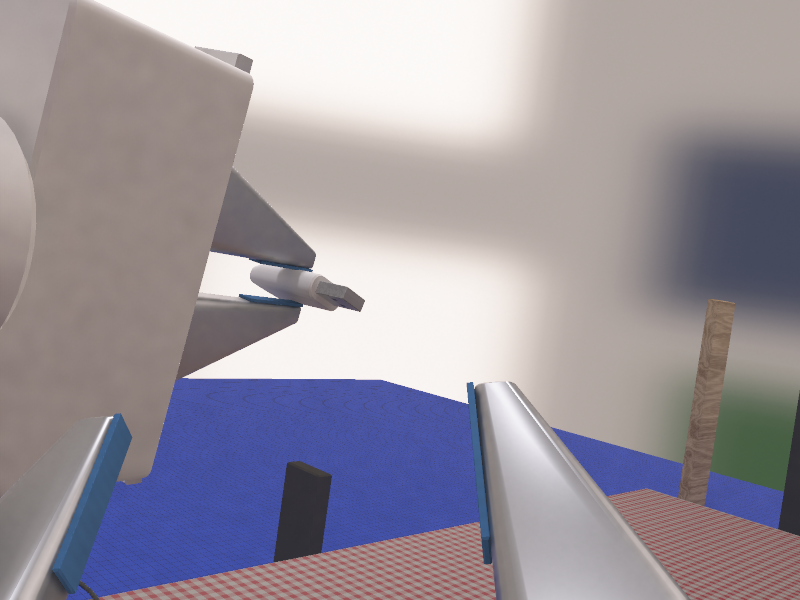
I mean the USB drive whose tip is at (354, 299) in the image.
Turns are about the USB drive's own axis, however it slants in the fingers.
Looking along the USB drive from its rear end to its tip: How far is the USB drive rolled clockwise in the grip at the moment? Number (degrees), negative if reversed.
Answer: -18
